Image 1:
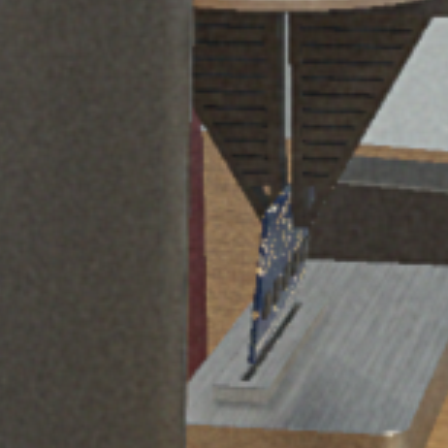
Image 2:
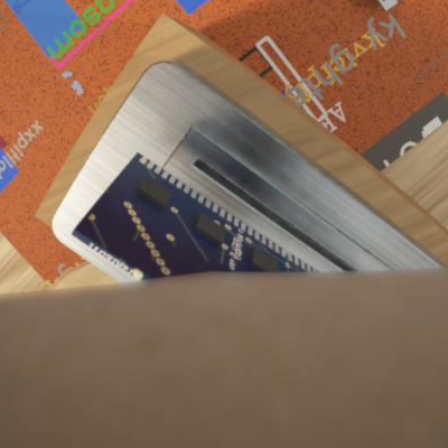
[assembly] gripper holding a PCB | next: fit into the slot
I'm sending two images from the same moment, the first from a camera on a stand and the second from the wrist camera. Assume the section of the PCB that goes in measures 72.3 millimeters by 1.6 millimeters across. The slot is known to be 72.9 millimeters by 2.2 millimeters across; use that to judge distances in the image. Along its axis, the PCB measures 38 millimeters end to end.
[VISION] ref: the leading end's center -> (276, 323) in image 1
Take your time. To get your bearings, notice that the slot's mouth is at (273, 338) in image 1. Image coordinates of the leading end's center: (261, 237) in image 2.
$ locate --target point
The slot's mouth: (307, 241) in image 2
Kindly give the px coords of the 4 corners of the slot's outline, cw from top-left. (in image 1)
(294, 302), (302, 303), (249, 379), (240, 378)

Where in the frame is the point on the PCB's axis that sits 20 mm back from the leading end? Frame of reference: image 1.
(284, 249)

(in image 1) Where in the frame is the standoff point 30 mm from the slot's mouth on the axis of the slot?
(271, 229)

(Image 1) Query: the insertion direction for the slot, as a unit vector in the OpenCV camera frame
[-0.01, 0.94, 0.34]

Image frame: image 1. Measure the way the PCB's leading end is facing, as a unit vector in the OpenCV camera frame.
[-0.12, 0.93, 0.35]

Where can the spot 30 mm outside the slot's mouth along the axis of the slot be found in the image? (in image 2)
(327, 300)

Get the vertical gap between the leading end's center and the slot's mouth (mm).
8.3

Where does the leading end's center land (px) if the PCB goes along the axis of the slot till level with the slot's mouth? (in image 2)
(260, 224)

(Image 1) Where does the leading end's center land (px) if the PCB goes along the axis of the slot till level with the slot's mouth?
(276, 353)

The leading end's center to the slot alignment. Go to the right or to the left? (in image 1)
Left

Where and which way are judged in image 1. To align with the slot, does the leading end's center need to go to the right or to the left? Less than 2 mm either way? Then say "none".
none

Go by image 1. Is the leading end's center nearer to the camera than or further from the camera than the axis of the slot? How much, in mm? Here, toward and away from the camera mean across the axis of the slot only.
13.6 mm nearer

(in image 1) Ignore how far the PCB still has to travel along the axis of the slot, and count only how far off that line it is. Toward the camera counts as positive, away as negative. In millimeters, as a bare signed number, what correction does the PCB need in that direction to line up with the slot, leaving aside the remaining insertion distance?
-13.6

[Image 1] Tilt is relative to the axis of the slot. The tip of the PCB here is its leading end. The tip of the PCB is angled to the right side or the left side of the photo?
It is angled to the left side.

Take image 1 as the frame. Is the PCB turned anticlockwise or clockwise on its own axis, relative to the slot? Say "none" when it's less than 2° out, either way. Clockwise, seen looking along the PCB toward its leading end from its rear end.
none
